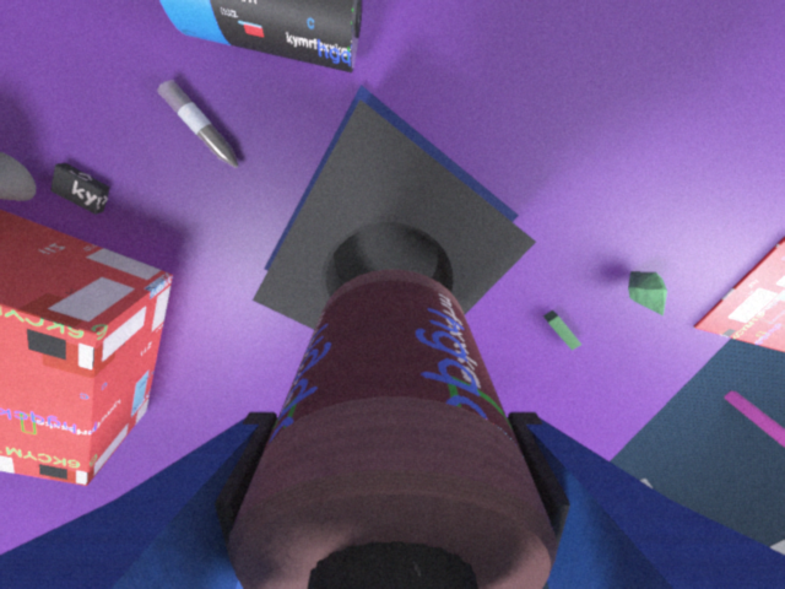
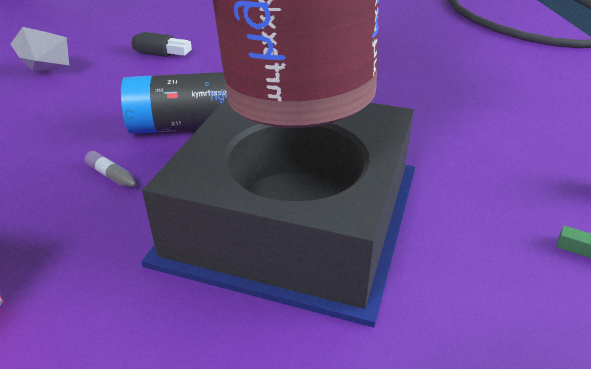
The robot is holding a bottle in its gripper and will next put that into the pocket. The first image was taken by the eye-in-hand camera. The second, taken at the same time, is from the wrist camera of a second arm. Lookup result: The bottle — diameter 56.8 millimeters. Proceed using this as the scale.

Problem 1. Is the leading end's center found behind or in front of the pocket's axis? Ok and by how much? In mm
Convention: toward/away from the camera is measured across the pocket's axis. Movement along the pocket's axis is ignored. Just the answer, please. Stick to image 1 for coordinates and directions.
behind, 4 mm

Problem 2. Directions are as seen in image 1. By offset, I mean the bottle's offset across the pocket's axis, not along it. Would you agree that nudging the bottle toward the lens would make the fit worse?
No

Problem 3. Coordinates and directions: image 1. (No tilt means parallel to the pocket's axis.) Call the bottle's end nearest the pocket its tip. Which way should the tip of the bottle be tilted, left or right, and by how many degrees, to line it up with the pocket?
Left, 2.2 degrees

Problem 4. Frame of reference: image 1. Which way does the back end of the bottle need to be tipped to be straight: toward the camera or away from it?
The back end needs to be tipped away from the camera.

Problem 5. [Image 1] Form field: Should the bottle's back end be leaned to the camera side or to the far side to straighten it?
The back end should be leaned 3.9° to the far side.
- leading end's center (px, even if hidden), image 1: (392, 334)
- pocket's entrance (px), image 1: (387, 286)
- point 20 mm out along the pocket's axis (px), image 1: (388, 310)
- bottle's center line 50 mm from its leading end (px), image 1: (392, 455)
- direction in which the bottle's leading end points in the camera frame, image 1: [0.00, -0.46, 0.89]
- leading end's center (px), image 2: (301, 95)
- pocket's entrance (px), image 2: (296, 155)
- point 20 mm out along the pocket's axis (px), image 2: (295, 114)
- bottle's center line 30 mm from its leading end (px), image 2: (297, 16)
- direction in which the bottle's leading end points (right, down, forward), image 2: [0.06, 0.82, 0.57]
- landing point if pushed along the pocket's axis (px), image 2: (301, 159)
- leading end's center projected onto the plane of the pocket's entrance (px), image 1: (389, 294)

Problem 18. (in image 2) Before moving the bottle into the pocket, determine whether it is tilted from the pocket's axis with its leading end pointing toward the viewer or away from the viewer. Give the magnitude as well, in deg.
toward, 2.9 degrees

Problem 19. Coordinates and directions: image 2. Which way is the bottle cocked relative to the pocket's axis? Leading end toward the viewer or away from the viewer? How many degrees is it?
toward, 2.9 degrees
